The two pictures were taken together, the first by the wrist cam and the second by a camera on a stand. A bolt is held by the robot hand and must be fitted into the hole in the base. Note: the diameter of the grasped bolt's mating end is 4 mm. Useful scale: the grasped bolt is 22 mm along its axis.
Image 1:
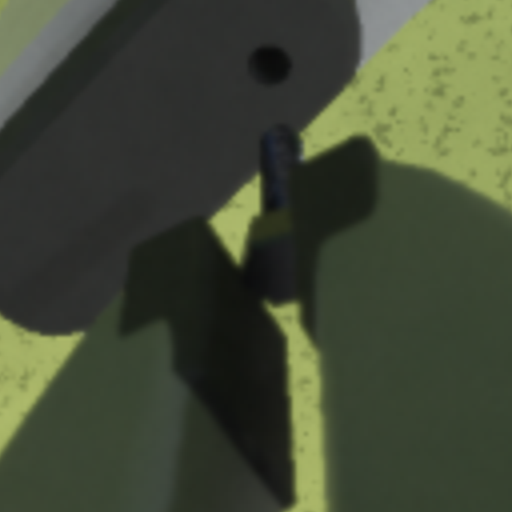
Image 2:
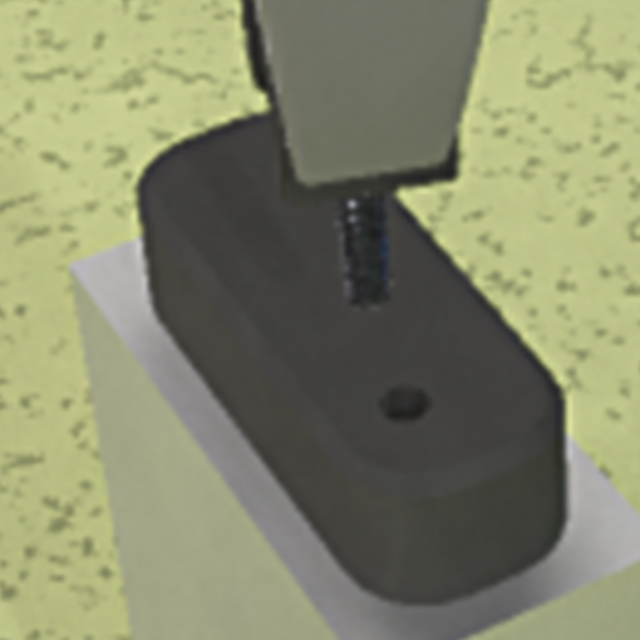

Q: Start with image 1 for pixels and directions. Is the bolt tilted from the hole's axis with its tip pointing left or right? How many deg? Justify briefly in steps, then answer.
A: Tip at (281, 143)
20 mm back along its center line: (285, 261)
If it were straight, that would be at (285, 261)
The difference has a component of 0.0 px left
At about 13.35 px/mm, that's 0.0 / 13.35 = 0.0 mm
Its rear end leans asin(0.0 / 20) = 0° that way
Final answer: 0 deg
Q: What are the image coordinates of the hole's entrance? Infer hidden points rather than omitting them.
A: (269, 65)
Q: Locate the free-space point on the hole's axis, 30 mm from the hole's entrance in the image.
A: (271, 216)
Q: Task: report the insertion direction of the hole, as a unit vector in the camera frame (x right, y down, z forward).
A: [0.00, -0.36, 0.93]
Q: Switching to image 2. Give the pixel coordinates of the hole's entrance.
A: (404, 403)
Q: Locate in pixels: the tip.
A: (368, 294)
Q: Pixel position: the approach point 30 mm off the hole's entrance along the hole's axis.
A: (386, 129)
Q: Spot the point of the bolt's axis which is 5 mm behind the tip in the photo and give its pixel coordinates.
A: (364, 248)
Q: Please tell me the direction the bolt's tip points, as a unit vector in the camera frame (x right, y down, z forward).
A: [0.04, 0.74, 0.67]
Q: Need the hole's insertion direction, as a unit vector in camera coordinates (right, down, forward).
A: [0.04, 0.74, 0.67]
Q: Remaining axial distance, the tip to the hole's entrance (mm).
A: 13.0 mm
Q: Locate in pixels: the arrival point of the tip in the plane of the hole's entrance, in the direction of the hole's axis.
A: (376, 407)
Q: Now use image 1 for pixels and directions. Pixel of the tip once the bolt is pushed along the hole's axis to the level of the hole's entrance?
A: (279, 85)
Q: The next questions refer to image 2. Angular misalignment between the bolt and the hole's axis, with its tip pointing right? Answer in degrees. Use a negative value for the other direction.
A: 0
